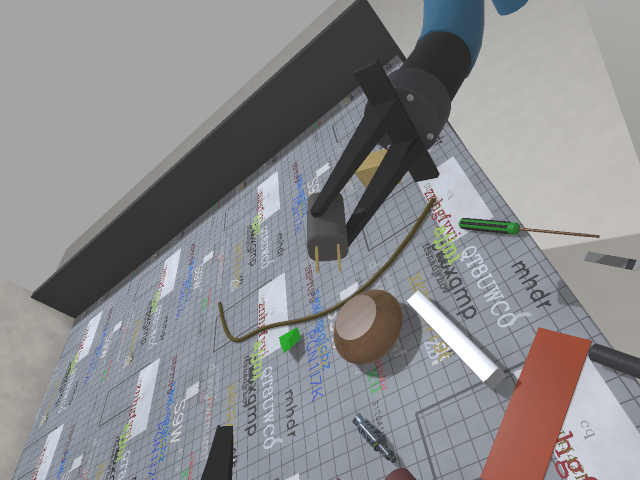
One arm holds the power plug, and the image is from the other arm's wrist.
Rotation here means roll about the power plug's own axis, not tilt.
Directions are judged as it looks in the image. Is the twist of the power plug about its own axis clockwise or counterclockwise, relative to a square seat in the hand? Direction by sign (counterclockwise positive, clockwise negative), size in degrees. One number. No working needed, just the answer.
-26
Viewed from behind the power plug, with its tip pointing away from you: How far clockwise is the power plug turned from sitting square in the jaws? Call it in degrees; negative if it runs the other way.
-26
